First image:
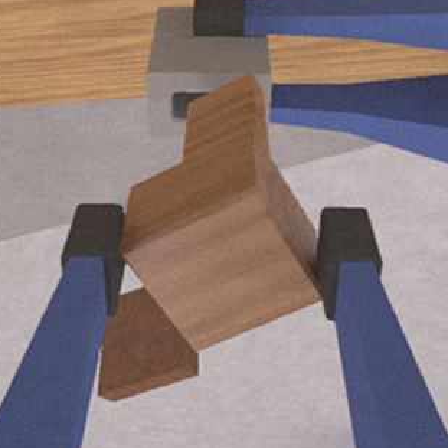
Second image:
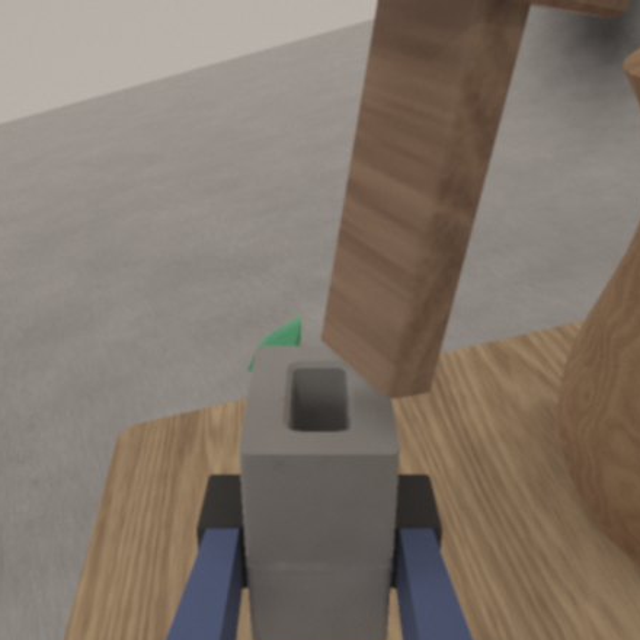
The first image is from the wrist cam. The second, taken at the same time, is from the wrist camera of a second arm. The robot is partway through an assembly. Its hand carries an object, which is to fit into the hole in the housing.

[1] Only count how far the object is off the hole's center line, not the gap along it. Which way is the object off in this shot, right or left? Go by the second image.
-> It's off to the right.
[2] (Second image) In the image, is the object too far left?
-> No
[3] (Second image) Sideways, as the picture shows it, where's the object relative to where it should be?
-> Too far right
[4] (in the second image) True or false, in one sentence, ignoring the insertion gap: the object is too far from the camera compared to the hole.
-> False, it is not too far from the camera.
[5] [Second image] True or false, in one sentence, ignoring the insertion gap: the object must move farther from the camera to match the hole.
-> True, it must move farther from the camera.
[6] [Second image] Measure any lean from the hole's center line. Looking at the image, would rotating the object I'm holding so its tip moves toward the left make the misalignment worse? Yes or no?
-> Yes
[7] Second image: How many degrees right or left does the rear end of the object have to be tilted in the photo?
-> 9° left.
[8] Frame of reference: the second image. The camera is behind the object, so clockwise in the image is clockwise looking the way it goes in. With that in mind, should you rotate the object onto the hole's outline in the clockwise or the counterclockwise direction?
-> Rotate it in the clockwise direction.
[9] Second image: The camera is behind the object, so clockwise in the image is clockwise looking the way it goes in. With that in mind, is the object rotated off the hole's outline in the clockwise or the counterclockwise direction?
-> It's rotated off in the counterclockwise direction.
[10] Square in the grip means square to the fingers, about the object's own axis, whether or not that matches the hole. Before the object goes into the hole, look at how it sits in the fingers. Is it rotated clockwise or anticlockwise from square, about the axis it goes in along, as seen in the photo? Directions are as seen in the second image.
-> It's rotated anticlockwise from square.
